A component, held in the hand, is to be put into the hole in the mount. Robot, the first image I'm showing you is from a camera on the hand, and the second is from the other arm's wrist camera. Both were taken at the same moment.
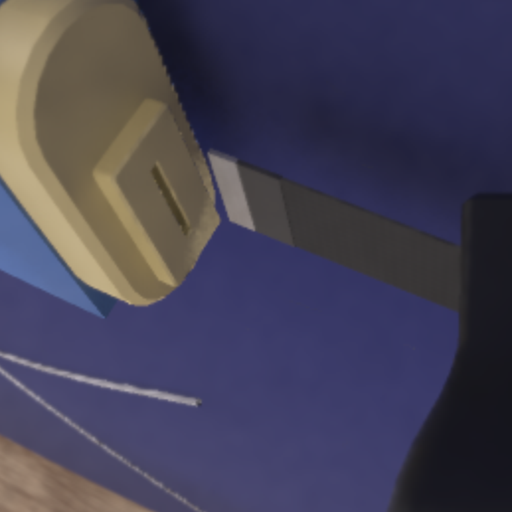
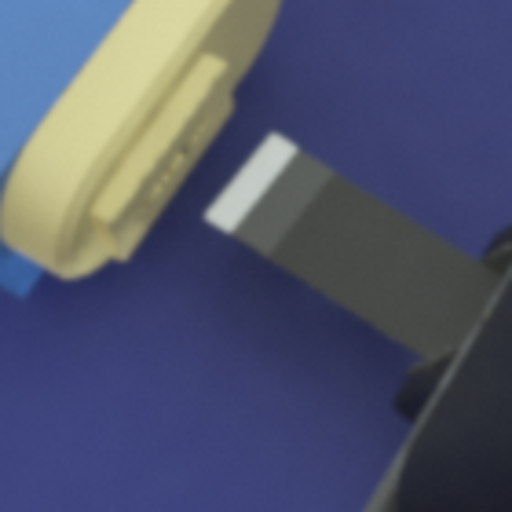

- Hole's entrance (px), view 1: [172, 202]
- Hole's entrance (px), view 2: [175, 162]

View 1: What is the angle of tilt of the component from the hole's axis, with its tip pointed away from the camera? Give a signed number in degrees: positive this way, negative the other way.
-4

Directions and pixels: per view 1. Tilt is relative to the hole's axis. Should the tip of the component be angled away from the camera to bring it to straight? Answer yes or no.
yes
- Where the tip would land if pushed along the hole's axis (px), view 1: [175, 170]
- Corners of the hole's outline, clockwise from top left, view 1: [157, 163], [191, 230], [187, 236], [152, 171]

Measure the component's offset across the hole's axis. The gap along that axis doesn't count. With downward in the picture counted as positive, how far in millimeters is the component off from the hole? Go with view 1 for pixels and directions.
-3.9 mm

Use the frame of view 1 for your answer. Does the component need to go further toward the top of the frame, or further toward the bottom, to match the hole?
Further toward the bottom
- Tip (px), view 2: [239, 175]
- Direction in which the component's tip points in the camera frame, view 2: [-0.83, -0.49, 0.28]
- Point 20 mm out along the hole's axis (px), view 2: [306, 234]

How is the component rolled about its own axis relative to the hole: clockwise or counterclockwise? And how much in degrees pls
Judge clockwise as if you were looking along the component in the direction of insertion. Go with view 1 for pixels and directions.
1° clockwise
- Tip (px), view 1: [220, 186]
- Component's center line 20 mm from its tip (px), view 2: [365, 254]
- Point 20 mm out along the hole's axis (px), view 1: [302, 250]

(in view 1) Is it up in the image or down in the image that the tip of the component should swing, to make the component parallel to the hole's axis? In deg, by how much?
2° down

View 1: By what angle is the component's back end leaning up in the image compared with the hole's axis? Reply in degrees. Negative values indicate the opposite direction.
-2
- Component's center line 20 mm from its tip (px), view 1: [361, 242]

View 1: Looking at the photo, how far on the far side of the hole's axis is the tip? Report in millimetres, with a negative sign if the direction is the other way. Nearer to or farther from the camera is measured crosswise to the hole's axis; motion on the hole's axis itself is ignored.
-2.1

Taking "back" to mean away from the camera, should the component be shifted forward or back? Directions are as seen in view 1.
back
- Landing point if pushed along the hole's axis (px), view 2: [193, 150]

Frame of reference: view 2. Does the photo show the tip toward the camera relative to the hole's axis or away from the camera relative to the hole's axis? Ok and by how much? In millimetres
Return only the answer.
3.7 mm away

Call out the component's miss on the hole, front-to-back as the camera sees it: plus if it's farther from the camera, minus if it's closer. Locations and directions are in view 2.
+3.7 mm
